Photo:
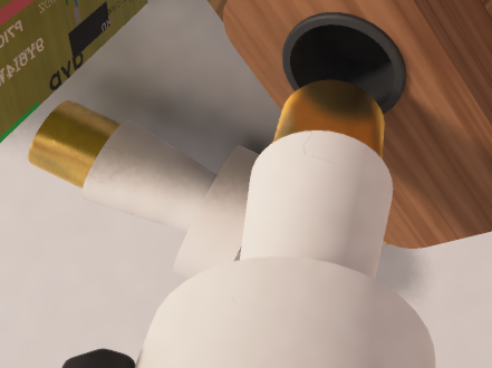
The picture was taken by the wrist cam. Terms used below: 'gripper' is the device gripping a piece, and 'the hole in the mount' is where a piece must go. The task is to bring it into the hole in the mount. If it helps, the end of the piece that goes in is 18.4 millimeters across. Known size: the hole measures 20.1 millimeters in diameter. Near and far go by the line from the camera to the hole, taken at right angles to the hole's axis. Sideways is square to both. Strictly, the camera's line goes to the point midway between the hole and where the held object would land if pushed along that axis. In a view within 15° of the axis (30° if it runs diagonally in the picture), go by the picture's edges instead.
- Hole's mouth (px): [341, 71]
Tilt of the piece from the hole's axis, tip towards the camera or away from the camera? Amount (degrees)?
Away, 6 deg
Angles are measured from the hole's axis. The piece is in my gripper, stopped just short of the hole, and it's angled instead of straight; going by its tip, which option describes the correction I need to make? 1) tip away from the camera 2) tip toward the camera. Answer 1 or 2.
2
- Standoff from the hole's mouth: 0.0073 m
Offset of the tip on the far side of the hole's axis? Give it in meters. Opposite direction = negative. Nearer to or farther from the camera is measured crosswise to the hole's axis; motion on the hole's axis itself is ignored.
0.0049
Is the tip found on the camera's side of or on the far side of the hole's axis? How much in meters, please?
Far side, 0.0049 m
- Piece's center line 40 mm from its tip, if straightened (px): [239, 318]
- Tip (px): [333, 120]
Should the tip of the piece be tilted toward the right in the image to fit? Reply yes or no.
yes
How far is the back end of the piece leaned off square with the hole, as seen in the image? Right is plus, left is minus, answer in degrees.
10°
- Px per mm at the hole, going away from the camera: 4.2
